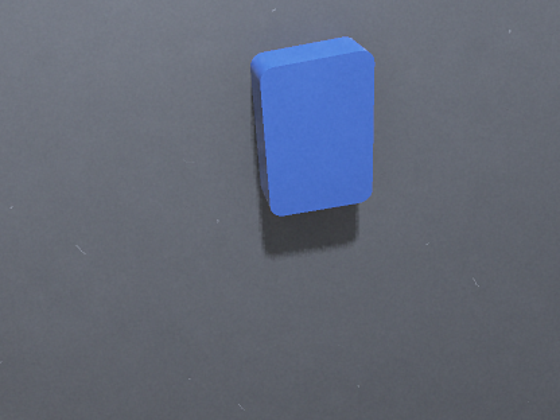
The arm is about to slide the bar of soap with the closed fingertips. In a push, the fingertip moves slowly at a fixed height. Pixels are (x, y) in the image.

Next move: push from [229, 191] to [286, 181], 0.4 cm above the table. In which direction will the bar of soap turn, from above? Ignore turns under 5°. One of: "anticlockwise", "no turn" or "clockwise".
anticlockwise
